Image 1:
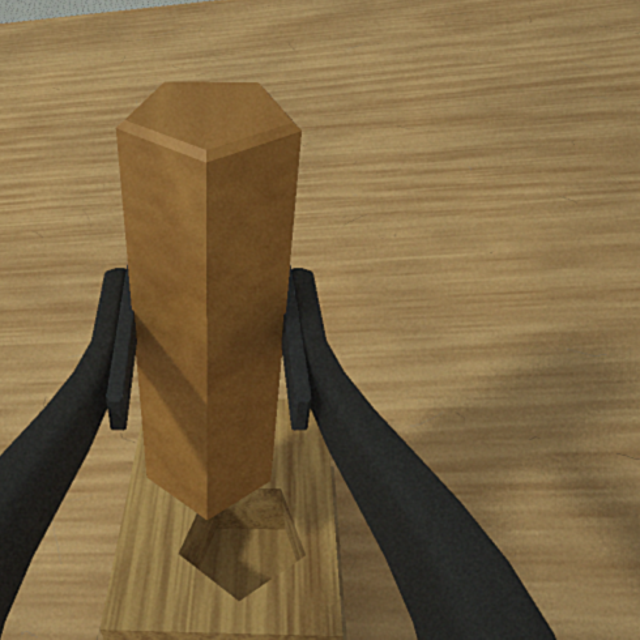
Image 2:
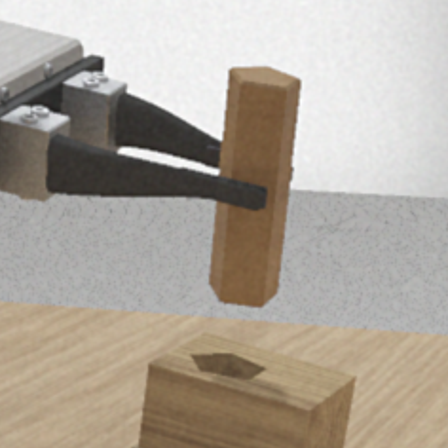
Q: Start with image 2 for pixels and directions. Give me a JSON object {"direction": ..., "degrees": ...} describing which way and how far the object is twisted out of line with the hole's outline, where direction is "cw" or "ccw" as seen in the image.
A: {"direction": "ccw", "degrees": 3}
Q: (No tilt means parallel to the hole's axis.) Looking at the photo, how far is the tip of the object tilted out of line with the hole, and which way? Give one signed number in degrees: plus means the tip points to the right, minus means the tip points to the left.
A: 2°
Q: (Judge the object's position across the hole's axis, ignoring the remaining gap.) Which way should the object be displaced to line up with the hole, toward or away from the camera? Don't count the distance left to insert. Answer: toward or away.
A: toward
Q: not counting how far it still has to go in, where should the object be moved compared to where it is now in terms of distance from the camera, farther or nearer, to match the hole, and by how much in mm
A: nearer, 3.9 mm
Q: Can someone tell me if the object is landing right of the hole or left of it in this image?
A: It's landing right of it.
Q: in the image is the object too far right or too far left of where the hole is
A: too far right
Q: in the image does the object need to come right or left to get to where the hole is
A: left
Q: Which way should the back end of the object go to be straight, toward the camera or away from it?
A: Away from the camera, by 7°.
